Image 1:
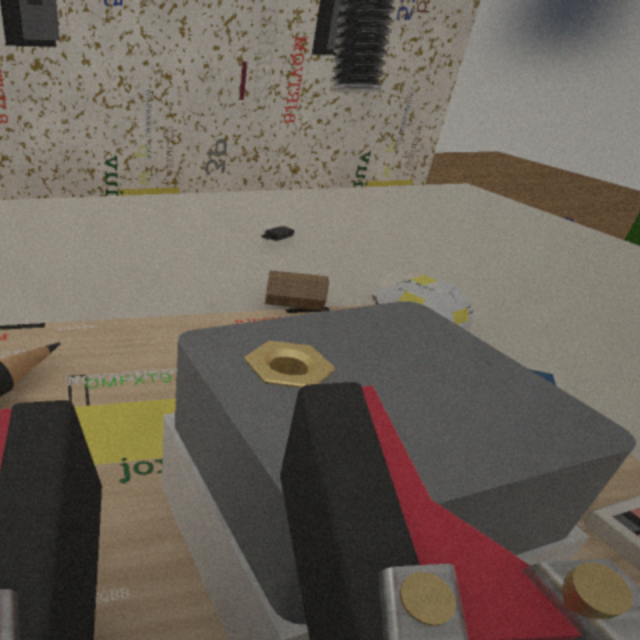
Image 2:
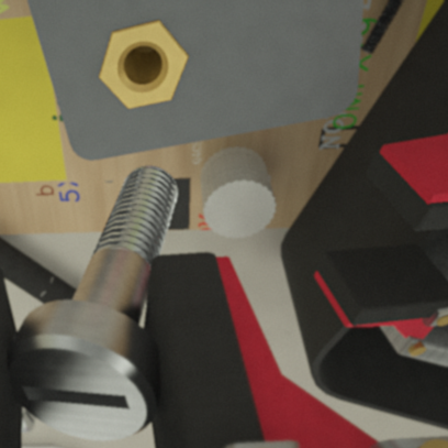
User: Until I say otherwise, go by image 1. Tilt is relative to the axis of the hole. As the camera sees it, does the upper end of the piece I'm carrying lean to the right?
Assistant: No
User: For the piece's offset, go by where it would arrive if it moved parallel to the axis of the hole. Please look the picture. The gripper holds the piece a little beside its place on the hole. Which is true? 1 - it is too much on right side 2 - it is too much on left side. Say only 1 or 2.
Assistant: 1
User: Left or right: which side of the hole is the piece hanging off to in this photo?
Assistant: right
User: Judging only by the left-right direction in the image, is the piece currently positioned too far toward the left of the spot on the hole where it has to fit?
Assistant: No
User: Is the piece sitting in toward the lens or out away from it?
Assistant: in
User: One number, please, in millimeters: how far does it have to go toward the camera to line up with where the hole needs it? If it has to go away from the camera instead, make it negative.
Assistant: -3 mm
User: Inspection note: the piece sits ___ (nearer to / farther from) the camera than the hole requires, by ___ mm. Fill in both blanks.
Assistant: Nearer to, 3 mm
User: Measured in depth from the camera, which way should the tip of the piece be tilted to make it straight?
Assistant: Away from the camera
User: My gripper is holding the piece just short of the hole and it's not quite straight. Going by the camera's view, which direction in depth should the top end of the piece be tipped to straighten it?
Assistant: Toward the camera
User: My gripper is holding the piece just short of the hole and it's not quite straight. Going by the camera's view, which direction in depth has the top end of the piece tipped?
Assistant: Away from the camera
